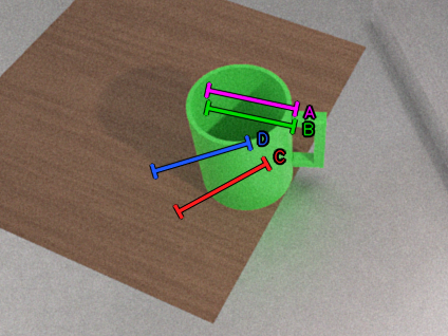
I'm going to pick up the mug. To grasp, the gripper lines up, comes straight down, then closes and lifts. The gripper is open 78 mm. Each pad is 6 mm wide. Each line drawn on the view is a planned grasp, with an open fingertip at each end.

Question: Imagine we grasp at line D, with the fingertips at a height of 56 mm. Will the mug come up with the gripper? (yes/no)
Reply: yes
